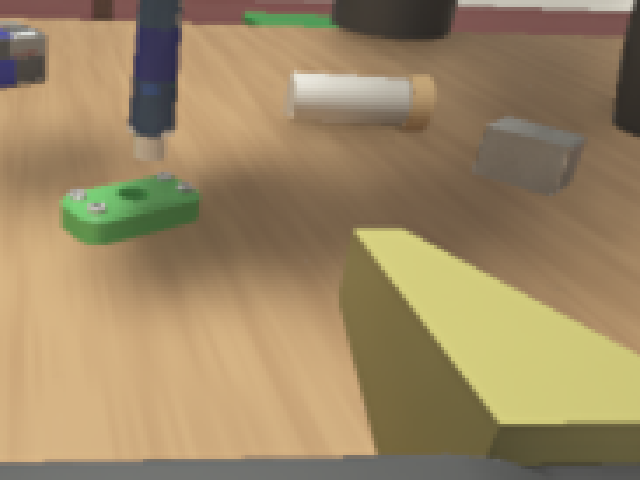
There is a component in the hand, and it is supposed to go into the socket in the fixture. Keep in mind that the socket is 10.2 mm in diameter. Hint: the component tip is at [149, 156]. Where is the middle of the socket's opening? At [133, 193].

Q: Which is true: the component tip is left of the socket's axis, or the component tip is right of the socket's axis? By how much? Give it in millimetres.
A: Right, 4.1 mm
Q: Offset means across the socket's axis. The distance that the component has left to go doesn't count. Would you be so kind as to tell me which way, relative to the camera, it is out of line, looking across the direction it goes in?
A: Toward the camera
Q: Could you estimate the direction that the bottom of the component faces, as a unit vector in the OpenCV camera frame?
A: [-0.05, 0.87, 0.50]
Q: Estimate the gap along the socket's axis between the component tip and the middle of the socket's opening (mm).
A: 15.6 mm
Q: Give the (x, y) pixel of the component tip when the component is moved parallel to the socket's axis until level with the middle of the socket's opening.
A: [146, 206]
